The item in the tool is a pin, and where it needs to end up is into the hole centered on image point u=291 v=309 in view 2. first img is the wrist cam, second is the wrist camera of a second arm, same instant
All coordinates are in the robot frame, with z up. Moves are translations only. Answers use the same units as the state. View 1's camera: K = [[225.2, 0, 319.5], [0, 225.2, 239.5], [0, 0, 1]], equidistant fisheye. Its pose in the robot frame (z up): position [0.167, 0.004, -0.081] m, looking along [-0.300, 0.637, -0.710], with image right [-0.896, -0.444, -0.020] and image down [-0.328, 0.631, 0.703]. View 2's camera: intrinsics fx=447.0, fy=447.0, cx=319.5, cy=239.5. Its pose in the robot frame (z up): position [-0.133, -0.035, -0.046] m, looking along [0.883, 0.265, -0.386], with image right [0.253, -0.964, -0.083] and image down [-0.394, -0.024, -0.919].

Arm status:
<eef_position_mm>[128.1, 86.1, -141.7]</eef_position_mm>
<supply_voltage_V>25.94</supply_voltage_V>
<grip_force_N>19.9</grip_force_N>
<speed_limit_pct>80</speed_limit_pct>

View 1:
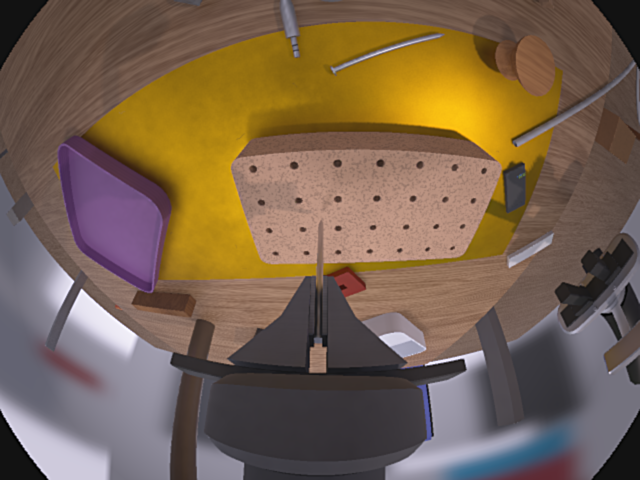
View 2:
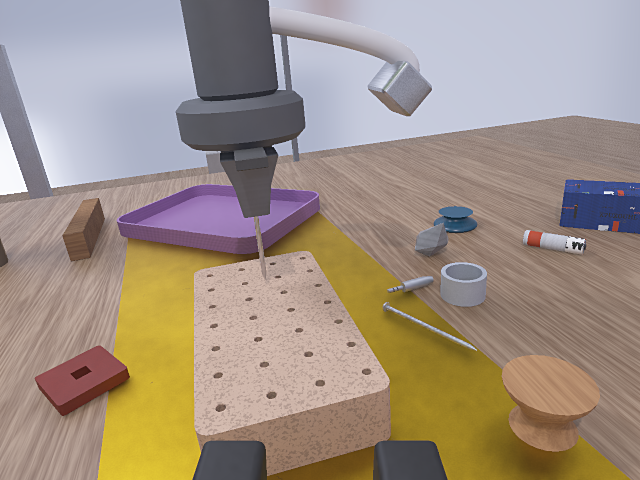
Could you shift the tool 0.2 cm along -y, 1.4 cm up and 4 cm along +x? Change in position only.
[40.0, -2.0, 14.0]
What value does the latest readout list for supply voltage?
25.94 V
